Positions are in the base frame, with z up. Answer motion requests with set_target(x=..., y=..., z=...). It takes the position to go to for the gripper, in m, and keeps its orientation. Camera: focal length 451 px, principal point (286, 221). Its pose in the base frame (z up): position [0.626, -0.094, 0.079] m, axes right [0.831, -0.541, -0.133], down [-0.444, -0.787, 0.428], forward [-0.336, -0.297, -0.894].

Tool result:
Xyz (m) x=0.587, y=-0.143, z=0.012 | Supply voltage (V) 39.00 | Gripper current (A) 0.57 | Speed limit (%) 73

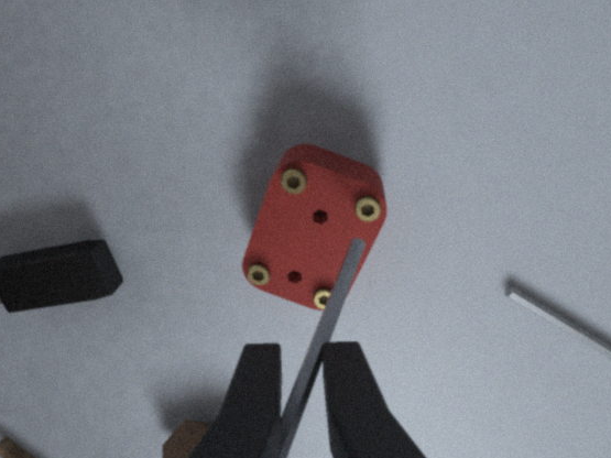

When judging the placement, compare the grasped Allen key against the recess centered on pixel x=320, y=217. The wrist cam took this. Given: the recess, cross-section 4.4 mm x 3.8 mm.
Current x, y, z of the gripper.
x=0.587, y=-0.143, z=0.012
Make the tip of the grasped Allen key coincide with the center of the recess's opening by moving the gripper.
set_target(x=0.580, y=-0.136, z=0.003)
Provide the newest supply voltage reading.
39.00 V
